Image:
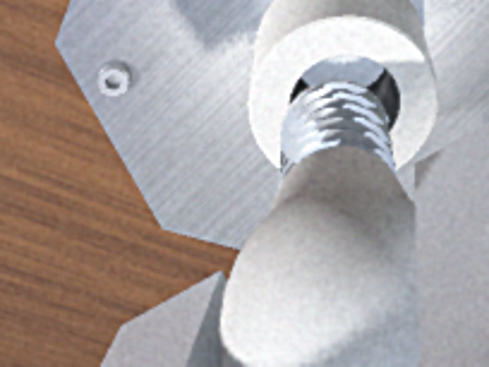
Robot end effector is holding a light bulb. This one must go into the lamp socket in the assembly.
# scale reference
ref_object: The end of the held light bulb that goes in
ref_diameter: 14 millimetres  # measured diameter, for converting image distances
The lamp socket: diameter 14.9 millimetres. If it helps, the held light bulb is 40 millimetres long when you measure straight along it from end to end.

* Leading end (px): (334,125)
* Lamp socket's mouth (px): (345,105)
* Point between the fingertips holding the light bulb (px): (342,260)
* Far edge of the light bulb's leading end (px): (337,171)
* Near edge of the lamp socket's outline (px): (342,54)
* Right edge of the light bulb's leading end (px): (386,120)
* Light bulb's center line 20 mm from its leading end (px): (341,244)
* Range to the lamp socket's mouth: 11.2 cm
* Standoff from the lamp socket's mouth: 3 mm
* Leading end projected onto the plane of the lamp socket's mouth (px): (334,110)
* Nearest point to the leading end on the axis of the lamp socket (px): (346,120)
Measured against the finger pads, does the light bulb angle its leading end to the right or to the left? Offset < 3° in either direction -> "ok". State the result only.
ok
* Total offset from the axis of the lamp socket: 2 mm
